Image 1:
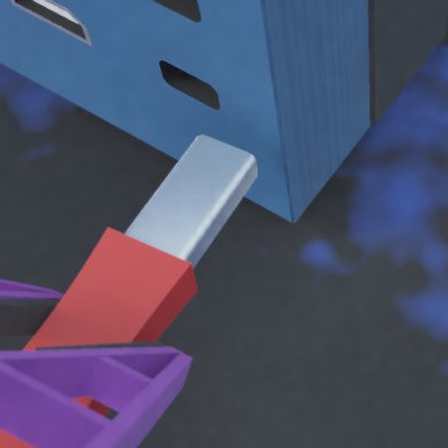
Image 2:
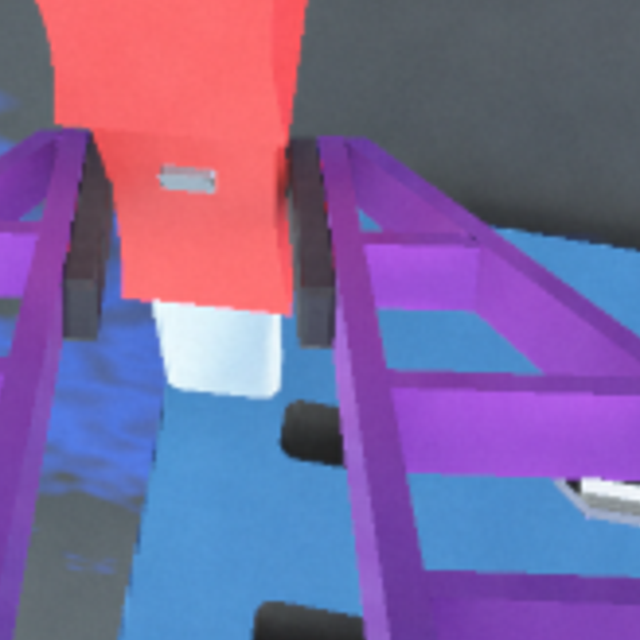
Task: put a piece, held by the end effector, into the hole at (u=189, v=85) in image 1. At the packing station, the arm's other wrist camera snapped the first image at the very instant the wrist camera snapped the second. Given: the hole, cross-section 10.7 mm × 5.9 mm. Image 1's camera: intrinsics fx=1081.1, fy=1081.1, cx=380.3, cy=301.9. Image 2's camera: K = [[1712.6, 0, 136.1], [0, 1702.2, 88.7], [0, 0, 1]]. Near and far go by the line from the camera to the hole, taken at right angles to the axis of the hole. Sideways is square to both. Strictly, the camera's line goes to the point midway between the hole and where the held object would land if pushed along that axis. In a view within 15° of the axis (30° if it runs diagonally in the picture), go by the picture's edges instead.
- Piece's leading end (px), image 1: [228, 154]
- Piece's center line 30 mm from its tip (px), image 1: [113, 314]
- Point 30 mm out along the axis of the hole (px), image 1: [58, 232]
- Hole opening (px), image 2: [340, 437]
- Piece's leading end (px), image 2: [225, 368]
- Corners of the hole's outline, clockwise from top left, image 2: [285, 397], [402, 417], [396, 477], [277, 456]
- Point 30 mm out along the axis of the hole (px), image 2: [388, 277]
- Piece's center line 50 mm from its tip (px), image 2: [185, 64]
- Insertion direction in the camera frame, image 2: [-0.02, 0.57, 0.82]
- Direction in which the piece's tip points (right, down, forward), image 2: [0.09, 0.53, 0.84]
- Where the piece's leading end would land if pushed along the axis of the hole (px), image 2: [220, 397]
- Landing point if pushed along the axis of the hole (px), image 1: [253, 125]
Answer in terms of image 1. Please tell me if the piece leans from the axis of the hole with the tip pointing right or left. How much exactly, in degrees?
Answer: Left, 3°
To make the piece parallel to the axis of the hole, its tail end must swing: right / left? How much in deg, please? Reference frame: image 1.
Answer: Left, 3°
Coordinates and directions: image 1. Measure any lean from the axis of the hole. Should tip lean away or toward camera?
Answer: toward
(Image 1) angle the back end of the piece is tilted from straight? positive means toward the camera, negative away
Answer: +7°
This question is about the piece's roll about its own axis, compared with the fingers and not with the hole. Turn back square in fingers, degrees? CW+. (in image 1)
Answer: -7°
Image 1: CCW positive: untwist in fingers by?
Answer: +7°
